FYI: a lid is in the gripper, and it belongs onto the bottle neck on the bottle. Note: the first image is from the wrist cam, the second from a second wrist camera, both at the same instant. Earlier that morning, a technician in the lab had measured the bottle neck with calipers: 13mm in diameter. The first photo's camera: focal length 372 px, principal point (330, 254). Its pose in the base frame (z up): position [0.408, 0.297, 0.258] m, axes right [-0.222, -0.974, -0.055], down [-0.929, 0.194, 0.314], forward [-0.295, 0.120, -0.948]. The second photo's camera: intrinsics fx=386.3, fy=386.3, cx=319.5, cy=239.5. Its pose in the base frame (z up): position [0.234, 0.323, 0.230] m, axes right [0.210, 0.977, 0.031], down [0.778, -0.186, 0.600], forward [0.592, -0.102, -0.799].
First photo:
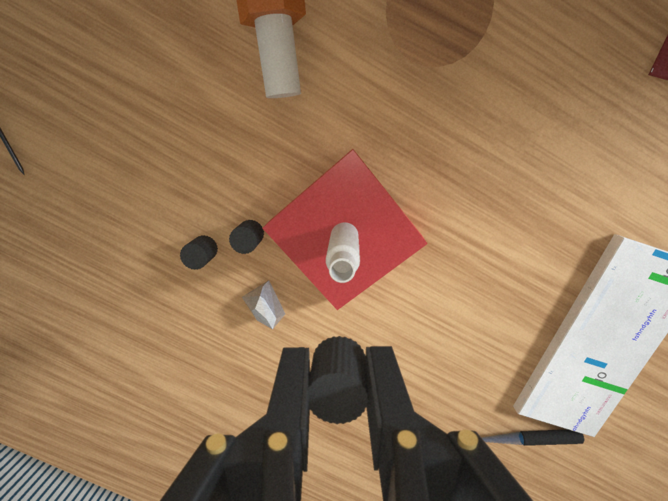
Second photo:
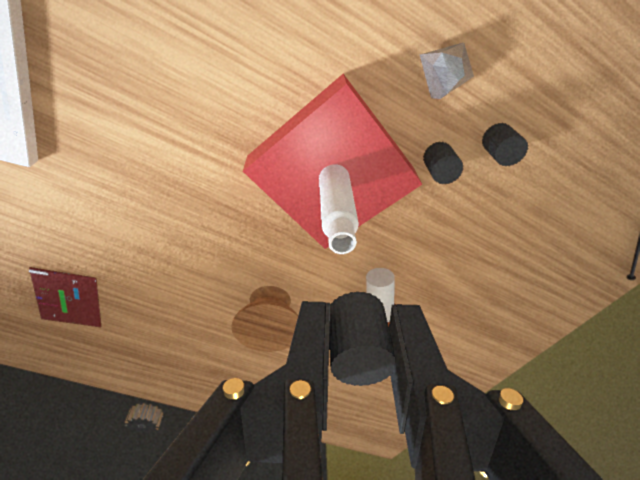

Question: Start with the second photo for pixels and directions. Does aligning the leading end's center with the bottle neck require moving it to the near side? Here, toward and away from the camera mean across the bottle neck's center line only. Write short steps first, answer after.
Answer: The second photo: leading end at (355, 312), bottle neck at (342, 243)
The first photo: leading end at (339, 359), bottle neck at (342, 270)
Let g be the gap along the axis, d the offset away from the second photo's camera, and s the offset to the right in the second photo
s ≈ 1.5 mm
In the second photo it looks 23.3 mm out along the axis: 0.61 g + 0.79 d - 0.01 s = 23.3
In the first photo it looks 32.1 mm out along the axis: 0.36 g - 0.91 d + 0.2 s = 32.1
Solving: g = 55.2 mm, d = -13.1 mm
Final answer: no

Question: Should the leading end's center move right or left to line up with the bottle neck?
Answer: left

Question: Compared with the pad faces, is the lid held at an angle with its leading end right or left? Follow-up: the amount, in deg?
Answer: left, 4°

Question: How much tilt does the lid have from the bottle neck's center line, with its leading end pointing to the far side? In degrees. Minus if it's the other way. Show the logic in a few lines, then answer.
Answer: If it were straight, the lid would be seen about 48° from end-on
It's seen about 48° from end-on
Its tail end leans 48 - 48 = 0°
Final answer: 0
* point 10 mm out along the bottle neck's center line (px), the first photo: (341, 278)
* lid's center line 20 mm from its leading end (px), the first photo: (337, 396)
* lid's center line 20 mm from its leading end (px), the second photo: (362, 363)
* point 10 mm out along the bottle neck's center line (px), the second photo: (344, 257)
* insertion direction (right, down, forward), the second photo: [-0.03, -0.60, 0.80]
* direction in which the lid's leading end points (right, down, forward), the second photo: [-0.03, -0.60, 0.80]
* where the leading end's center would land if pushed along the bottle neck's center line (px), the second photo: (342, 219)
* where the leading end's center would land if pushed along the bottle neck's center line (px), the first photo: (342, 295)
